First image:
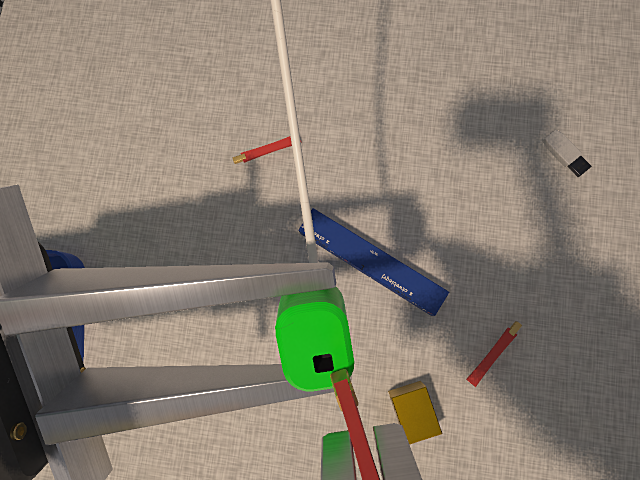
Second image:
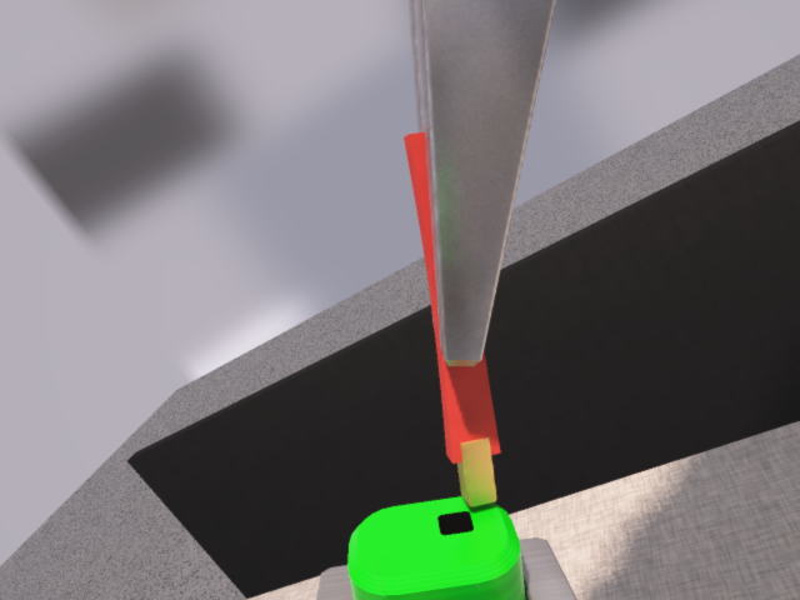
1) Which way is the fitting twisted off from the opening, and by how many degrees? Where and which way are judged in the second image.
Counterclockwise, 10°

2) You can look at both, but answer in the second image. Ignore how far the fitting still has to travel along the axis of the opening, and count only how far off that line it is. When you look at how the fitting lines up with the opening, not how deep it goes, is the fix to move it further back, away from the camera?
No

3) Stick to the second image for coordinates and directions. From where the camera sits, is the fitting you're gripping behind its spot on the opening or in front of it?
Behind

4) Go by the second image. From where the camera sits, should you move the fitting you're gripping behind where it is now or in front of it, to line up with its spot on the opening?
In front

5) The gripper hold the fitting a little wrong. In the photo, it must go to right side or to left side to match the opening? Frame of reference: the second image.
Left side

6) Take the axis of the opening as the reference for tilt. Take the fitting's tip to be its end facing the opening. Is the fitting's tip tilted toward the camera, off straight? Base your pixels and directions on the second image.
Yes.

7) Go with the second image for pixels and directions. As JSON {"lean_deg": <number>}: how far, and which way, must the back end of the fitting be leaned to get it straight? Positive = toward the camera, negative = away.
{"lean_deg": 6}

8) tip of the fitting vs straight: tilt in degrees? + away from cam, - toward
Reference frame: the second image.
-6°

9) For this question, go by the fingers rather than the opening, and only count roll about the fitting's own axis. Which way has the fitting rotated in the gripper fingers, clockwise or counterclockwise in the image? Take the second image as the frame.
Counterclockwise

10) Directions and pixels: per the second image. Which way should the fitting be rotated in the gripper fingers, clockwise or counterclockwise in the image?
Clockwise
